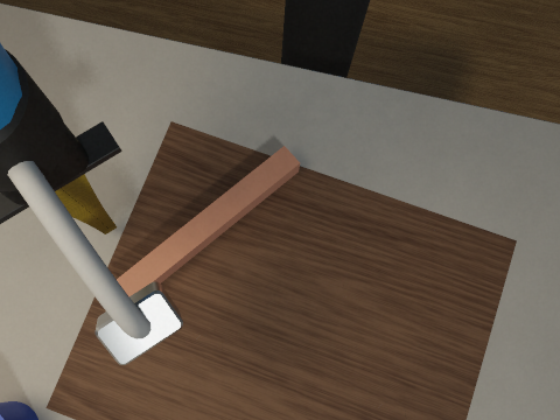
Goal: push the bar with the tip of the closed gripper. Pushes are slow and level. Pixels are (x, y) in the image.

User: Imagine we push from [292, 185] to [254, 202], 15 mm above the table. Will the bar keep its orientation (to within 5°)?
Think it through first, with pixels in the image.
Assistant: In the image, it goes mostly left.
The center of mass is at [210, 224].
The push's line passes through the center of mass.
Pushing left, through the center of mass, slides it with almost no turn.
Answer: Yes
